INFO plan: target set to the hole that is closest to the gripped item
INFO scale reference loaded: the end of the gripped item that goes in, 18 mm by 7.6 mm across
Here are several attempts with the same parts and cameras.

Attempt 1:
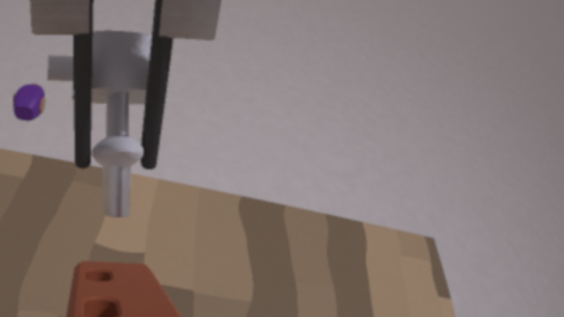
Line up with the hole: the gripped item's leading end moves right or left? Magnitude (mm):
Left, 4.7 mm
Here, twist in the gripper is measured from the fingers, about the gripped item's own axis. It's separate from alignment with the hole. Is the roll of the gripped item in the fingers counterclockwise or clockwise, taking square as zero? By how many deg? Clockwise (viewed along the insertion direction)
Counterclockwise, 10°
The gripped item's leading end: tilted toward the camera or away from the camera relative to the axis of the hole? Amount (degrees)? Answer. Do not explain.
0°
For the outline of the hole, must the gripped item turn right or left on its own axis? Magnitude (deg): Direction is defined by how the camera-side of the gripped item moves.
Left, 9°
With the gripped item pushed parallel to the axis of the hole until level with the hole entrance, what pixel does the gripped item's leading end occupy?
(112, 271)

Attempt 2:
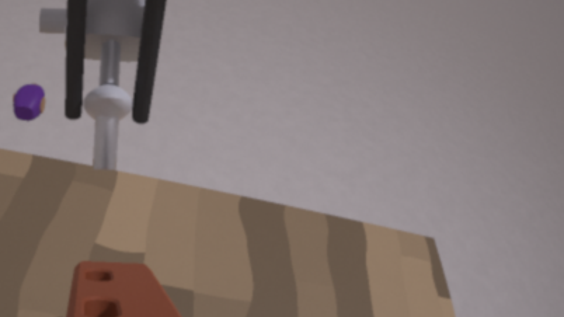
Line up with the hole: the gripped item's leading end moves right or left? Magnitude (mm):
0.0 mm
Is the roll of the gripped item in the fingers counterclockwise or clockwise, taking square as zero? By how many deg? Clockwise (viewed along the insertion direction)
0°
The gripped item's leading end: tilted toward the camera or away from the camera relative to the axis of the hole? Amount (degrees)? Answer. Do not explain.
0°
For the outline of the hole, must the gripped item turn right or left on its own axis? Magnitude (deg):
0°
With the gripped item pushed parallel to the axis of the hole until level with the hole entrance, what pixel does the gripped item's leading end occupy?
(98, 274)

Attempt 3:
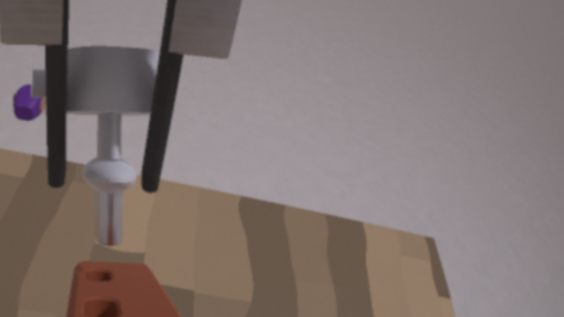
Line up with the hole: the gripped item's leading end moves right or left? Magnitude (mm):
Left, 2.3 mm
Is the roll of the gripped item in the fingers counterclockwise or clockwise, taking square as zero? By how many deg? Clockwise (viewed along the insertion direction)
Counterclockwise, 9°
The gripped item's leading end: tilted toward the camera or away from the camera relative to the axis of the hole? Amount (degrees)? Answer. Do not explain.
Away, 6°
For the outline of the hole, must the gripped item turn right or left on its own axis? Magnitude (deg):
Left, 9°
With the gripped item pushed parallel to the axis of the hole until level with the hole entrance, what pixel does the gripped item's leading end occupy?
(105, 275)

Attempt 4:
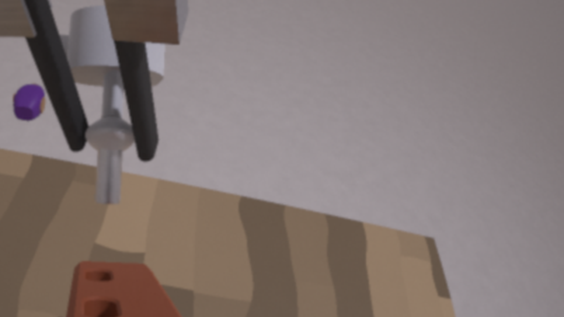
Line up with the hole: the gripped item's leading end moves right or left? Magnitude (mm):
Left, 1.6 mm
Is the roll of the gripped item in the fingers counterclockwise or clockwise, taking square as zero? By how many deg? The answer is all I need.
Counterclockwise, 20°
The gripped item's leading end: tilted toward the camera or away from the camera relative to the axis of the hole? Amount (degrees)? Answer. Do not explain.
0°
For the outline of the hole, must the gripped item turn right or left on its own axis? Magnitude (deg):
Left, 1°
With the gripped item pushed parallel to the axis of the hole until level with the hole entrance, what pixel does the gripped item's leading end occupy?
(102, 276)
